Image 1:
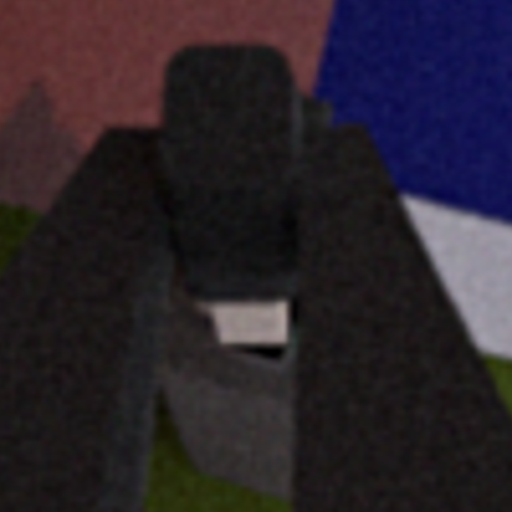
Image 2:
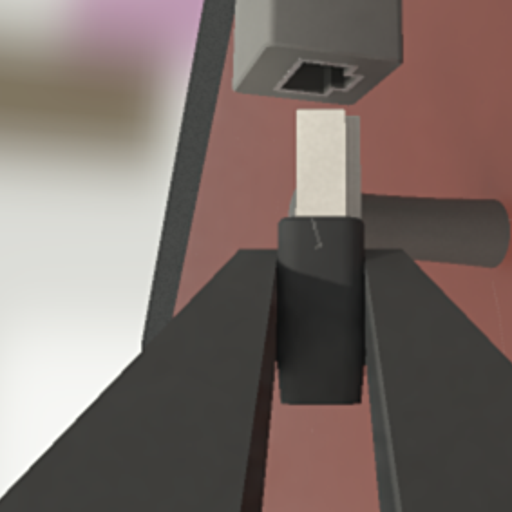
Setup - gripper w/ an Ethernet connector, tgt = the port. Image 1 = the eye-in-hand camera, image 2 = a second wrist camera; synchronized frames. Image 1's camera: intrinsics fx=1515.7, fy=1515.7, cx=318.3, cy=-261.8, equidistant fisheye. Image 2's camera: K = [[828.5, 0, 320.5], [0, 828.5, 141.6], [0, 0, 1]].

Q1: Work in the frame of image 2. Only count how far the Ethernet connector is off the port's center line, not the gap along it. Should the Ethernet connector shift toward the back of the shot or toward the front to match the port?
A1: Toward the back
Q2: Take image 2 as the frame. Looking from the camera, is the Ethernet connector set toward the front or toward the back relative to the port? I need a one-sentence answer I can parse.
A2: It is set toward the front.
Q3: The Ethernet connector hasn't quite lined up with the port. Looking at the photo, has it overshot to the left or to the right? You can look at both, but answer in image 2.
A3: It has overshot to the right.
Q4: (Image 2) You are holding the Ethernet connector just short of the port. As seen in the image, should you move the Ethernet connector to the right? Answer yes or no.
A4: No
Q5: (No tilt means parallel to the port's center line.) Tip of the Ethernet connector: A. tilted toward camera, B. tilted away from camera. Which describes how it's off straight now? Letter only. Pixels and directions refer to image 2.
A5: A
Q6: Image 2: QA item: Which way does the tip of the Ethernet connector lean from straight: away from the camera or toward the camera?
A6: The tip leans 2° toward the camera.
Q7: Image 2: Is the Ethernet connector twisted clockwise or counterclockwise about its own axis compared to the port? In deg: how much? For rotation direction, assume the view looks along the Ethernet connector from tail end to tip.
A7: counterclockwise, 19°
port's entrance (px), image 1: (267, 301)
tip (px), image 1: (254, 290)
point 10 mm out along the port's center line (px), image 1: (263, 270)
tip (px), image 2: (320, 119)
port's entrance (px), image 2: (314, 78)
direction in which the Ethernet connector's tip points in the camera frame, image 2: [0.00, -0.97, 0.23]
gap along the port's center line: 7 mm
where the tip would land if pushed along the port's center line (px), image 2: (321, 76)
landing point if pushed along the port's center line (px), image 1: (257, 310)
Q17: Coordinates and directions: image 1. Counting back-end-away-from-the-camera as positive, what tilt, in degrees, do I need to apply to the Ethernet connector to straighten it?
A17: -2 degrees
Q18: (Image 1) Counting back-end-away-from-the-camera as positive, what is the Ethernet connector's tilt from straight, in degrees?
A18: 2 degrees
